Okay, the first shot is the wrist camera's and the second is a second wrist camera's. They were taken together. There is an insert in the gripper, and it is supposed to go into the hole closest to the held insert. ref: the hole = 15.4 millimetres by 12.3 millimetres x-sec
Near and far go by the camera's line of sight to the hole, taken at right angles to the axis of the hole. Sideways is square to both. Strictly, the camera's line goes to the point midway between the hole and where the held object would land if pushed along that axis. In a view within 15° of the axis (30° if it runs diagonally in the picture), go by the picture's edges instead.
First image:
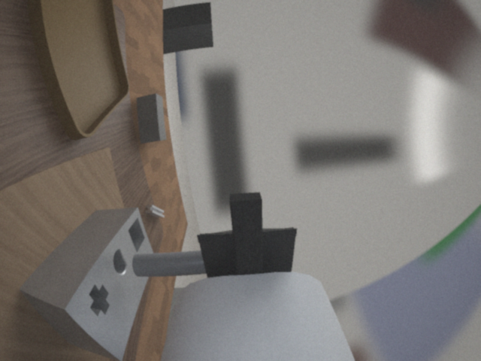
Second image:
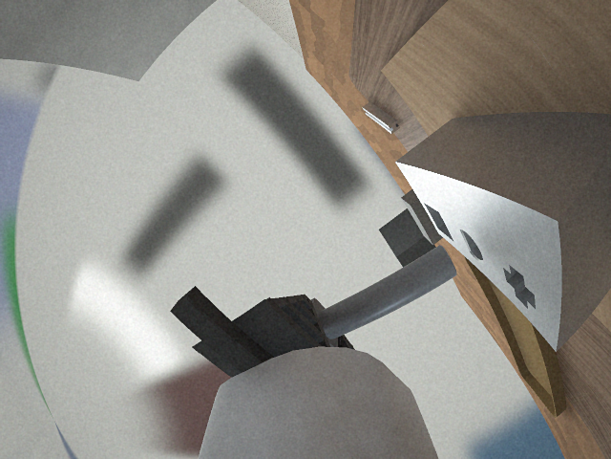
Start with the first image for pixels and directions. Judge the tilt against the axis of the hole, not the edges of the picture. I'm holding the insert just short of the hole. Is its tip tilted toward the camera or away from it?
Toward the camera.
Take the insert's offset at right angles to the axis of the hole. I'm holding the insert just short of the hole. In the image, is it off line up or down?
down
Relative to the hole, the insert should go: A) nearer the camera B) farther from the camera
A
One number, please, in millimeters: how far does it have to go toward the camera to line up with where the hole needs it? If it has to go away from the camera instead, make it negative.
+1 mm
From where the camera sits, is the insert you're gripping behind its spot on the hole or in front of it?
Behind
